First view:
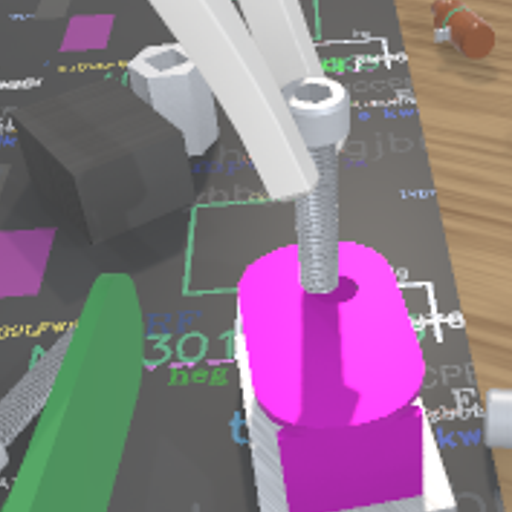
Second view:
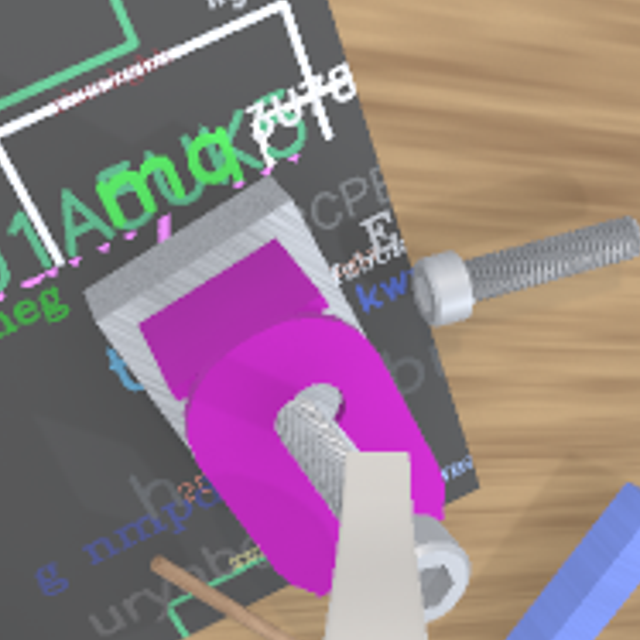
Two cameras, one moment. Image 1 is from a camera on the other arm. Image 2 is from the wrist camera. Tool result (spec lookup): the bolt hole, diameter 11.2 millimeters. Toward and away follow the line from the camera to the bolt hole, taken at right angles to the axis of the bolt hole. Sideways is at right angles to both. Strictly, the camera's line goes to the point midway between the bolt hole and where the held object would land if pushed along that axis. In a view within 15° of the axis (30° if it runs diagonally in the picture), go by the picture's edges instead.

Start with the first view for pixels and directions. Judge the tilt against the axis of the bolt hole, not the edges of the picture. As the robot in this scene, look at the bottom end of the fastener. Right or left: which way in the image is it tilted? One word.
left
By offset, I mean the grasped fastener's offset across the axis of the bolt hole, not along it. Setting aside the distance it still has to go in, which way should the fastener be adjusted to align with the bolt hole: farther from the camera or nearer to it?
Nearer
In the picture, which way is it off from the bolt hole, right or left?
left
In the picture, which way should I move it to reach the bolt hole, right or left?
right
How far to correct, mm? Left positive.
-3.9 mm
